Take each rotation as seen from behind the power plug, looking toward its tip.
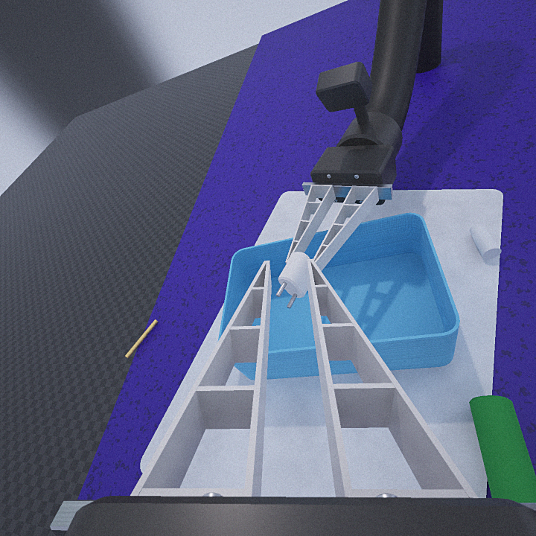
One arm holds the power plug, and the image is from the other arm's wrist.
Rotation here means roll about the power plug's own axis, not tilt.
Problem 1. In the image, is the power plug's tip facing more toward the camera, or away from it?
toward
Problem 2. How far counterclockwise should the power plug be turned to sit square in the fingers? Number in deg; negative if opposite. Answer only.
+17
